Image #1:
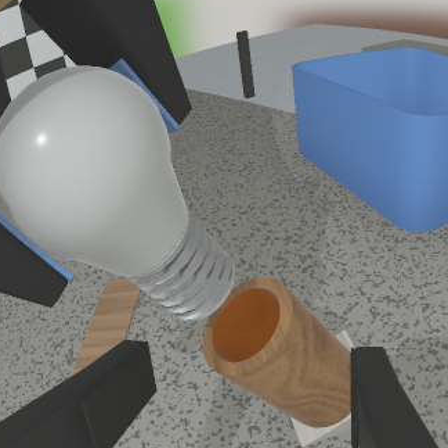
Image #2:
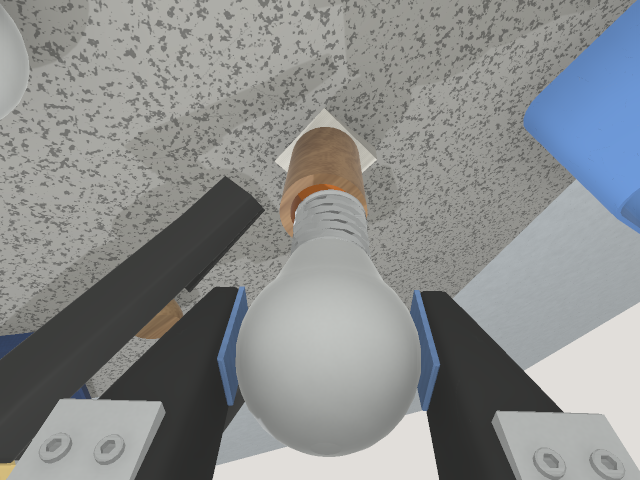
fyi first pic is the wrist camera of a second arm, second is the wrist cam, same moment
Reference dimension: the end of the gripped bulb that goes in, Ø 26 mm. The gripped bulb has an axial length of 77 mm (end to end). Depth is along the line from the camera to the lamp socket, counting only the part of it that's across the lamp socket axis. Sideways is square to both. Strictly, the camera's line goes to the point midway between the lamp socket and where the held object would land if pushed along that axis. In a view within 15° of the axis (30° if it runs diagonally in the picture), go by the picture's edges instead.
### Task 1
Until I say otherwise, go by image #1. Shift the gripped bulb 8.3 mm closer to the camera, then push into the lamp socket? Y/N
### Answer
No. Tilt the gripped bulb's back end 6° farther from the camera, pivoting on its leading end. Then make that move, and push it straight in.

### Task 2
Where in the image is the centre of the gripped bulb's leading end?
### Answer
(202, 287)

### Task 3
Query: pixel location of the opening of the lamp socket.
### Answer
(244, 323)

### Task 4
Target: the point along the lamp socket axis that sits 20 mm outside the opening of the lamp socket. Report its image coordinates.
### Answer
(204, 289)

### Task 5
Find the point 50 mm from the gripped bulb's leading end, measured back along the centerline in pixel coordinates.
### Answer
(90, 175)

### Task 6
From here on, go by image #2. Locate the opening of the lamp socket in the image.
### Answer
(323, 214)

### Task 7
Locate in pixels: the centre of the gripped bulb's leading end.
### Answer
(330, 217)

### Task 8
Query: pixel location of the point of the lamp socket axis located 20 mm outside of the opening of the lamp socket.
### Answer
(322, 242)

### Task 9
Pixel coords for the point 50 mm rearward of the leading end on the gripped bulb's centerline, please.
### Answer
(328, 337)

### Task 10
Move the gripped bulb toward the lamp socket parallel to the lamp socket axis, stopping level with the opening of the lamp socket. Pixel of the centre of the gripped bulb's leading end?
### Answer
(331, 197)

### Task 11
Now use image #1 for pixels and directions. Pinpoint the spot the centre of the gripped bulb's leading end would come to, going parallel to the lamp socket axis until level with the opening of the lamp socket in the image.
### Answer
(232, 313)

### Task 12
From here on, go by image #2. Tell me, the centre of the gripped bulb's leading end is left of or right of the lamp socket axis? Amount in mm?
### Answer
Right, 2.9 mm
